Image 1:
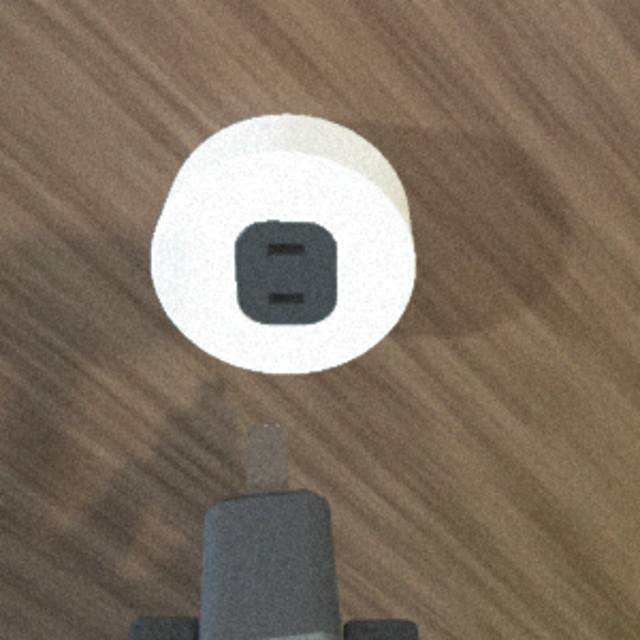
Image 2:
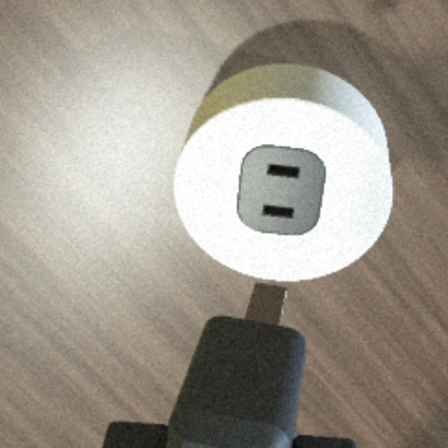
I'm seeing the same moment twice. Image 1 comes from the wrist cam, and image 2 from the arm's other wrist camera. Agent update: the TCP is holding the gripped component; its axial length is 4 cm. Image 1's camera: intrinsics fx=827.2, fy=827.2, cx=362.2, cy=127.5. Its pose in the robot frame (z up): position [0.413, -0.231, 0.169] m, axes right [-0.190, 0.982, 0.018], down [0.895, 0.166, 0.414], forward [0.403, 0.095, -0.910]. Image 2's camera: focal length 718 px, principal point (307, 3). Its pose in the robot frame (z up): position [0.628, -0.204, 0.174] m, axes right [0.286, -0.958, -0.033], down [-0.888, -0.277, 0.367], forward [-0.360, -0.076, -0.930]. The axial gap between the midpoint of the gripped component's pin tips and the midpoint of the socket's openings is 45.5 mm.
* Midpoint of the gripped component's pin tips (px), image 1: (268, 453)
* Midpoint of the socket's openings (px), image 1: (286, 275)
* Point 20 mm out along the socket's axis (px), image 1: (279, 335)
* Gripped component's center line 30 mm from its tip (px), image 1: (273, 636)
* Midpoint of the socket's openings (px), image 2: (280, 191)
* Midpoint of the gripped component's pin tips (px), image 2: (268, 313)
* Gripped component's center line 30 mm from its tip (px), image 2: (234, 443)
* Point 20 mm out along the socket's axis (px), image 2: (274, 244)
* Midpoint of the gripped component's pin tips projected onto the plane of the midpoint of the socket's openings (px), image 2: (283, 177)
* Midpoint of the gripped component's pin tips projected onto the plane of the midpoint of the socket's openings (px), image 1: (286, 292)
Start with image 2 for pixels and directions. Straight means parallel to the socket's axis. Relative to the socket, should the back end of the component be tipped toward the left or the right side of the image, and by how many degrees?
Toward the right side, 6 degrees
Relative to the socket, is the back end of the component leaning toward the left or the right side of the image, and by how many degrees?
Toward the left side, 6 degrees
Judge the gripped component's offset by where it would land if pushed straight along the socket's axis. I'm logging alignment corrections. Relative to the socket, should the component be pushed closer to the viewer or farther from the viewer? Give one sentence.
It should be pushed farther from the viewer.
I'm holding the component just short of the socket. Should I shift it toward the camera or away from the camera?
I should shift it away from the camera.
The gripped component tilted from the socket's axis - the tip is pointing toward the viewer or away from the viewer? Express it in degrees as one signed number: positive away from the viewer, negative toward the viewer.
5
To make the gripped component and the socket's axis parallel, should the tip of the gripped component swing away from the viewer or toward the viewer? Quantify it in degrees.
Toward, 5°
